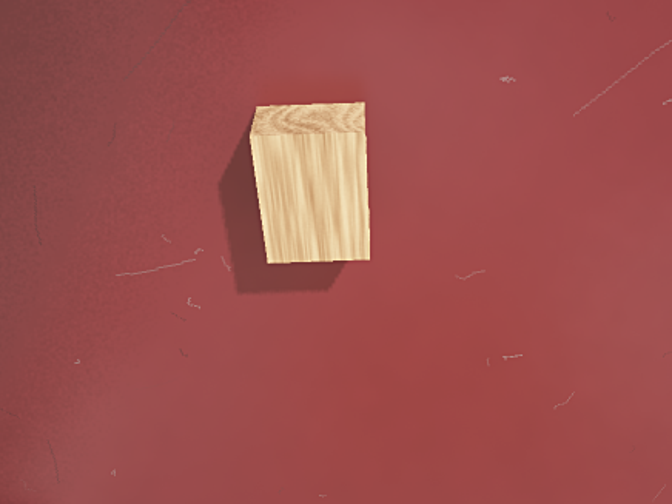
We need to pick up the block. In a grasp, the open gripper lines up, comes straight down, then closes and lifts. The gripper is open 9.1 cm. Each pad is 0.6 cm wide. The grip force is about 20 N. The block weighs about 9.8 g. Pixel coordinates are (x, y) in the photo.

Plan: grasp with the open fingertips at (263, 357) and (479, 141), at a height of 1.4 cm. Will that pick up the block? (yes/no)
no
